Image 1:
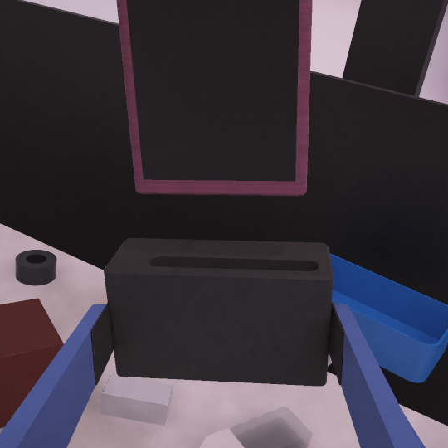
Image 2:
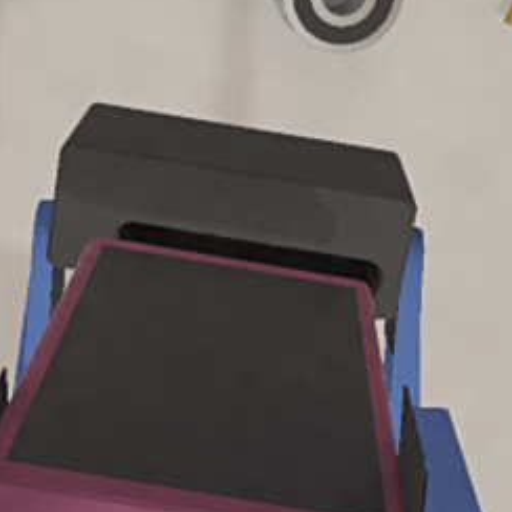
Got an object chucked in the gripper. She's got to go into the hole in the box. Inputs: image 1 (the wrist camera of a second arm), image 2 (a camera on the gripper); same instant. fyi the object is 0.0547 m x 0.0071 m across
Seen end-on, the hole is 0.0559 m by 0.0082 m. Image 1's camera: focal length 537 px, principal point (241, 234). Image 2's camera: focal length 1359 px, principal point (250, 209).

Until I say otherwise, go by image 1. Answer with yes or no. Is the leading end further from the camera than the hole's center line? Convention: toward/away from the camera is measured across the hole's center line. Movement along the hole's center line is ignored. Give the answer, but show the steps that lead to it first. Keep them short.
Image 1: leading end at (220, 192), hole at (232, 262)
Image 2: leading end at (227, 275), hole at (248, 260)
Let g be the gap along the axis, d the offset away from image 1's camera, and s the offset to the right in image 1
s ≈ -3.5 mm
In image 1 it looks 22.6 mm out along the axis: 0.9 g + 0.44 d = 22.6
In image 2 it looks 3.2 mm out along the axis: 0.31 g - 0.95 d - 0.04 s = 3.2
Solving: g = 23.0 mm, d = 4.3 mm
Answer: yes
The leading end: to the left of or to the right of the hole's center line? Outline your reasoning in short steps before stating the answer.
Leading end at (220, 192), hole at (232, 262)
Gap along the axis ≈ 23.2 mm
Pushed straight in, it lands at (222, 257)
Its miss has a component of 10.4 px to the left
Scale that way ≈ 3.0 px/mm
Offset = 10.4 / 3.0 = 3.5 mm
Answer: left
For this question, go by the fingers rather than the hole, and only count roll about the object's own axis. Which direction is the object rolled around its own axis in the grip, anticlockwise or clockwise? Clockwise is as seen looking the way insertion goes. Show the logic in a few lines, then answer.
Across its leading end, its midline runs from (139, 191) to (303, 193)
Square in the fingers, that would run from (137, 194) to (303, 189)
So it's rolled about 7° clockwise
Answer: clockwise
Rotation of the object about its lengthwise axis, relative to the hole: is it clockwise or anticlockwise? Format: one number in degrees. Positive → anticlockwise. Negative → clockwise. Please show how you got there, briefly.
Across its leading end, its midline runs from (139, 191) to (303, 193)
Matched to the hole, that would run from (139, 191) to (303, 192)
So it's rolled about 0°
Answer: 0
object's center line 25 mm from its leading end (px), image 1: (217, 113)
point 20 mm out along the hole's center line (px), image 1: (231, 205)
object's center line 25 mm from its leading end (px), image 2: (221, 321)
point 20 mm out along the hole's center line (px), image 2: (245, 292)
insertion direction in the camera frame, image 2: [0.02, -0.27, 0.96]
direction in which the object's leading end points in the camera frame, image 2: [0.03, -0.27, 0.96]
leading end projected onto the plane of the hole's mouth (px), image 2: (232, 240)
